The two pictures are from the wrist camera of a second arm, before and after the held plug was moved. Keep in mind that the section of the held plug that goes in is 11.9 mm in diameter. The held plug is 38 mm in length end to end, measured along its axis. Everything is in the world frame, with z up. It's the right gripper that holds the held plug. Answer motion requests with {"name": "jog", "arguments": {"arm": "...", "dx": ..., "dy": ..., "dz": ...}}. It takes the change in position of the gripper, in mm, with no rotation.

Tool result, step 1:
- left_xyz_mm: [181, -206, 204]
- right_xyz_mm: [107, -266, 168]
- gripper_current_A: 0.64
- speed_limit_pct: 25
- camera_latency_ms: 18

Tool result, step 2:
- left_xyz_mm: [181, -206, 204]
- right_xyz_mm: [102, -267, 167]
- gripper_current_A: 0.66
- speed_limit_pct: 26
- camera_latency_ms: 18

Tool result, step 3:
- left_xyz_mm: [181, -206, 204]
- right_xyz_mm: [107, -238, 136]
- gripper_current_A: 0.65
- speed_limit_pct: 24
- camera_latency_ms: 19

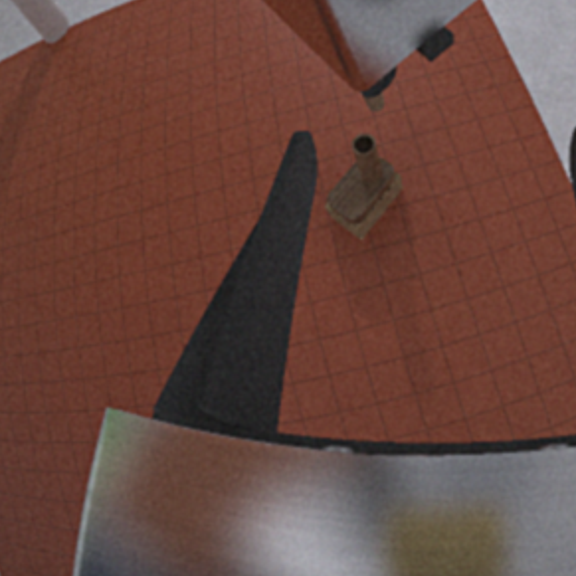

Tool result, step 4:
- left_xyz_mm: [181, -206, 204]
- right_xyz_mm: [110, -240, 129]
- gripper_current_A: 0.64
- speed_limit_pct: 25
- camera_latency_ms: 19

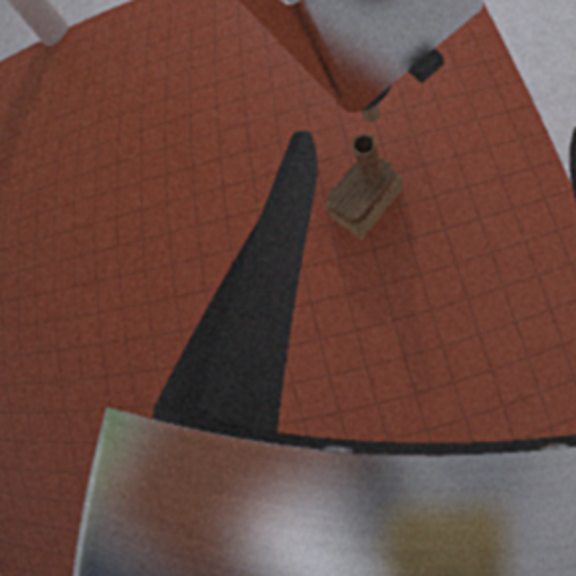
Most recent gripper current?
0.64 A

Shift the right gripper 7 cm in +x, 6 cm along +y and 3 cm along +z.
{"name": "jog", "arguments": {"arm": "right", "dx": 70, "dy": 60, "dz": 30}}
